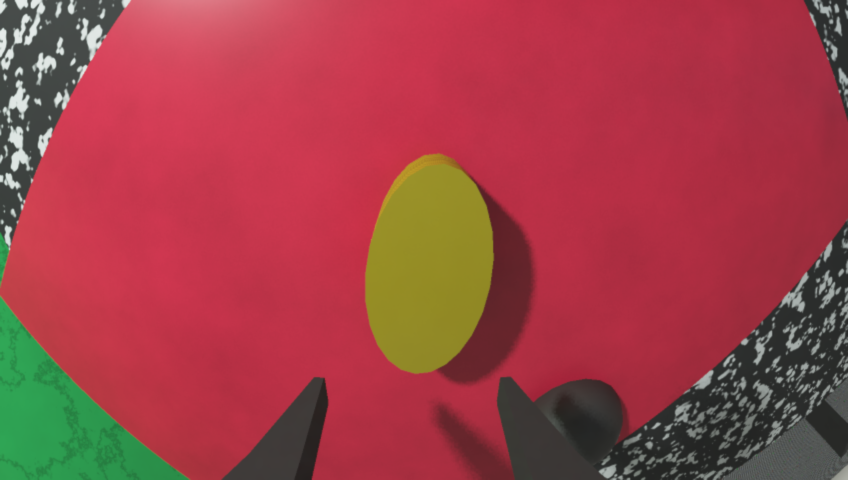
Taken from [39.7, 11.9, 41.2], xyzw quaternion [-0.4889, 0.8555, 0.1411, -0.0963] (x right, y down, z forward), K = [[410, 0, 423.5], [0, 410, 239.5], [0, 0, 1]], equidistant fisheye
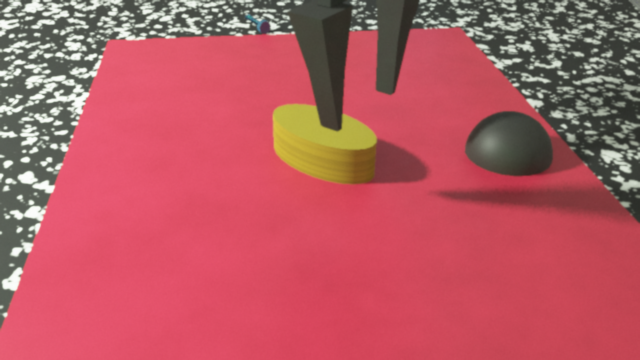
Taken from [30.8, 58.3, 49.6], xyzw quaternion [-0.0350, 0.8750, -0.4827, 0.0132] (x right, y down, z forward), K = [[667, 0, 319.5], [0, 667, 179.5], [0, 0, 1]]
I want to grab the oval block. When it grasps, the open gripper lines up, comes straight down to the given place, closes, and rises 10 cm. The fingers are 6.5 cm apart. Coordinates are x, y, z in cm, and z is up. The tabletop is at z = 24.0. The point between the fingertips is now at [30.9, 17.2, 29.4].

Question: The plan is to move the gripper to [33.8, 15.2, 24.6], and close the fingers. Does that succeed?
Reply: Yes

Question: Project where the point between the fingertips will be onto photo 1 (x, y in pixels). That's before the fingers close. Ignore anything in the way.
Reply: [416, 258]

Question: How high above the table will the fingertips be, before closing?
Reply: 0.6 cm

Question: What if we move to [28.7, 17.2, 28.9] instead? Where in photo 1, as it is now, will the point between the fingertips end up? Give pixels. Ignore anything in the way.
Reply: [441, 418]

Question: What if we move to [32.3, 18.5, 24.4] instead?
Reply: [373, 314]

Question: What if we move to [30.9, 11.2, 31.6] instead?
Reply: [579, 355]

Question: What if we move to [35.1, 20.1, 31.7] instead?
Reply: [264, 384]

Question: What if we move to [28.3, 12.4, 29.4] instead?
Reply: [554, 381]

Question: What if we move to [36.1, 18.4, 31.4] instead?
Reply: [287, 333]

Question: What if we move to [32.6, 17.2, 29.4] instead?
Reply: [388, 362]

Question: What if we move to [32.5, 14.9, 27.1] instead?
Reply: [442, 305]
